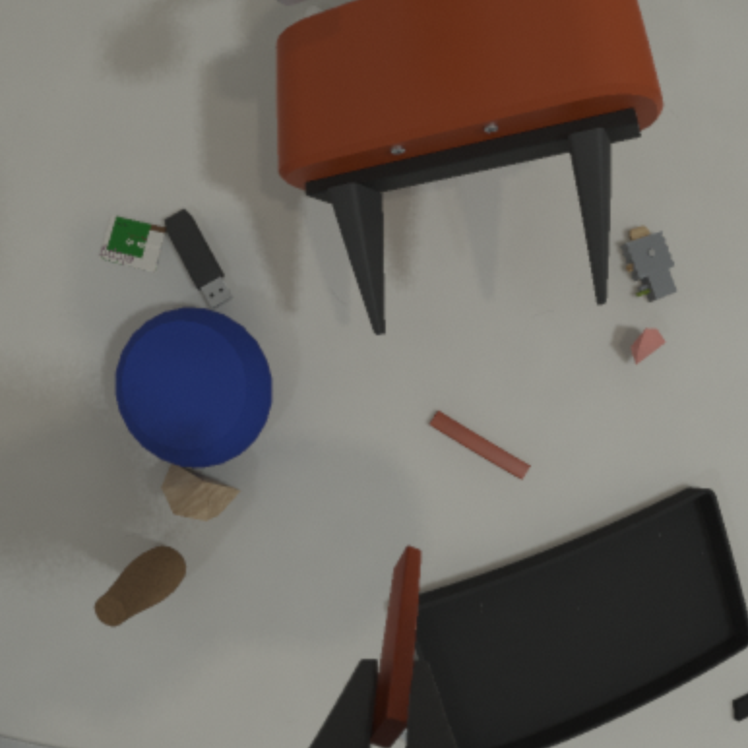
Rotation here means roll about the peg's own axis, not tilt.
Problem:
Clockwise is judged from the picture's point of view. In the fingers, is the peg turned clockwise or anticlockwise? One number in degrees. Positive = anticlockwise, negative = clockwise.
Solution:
-25.0
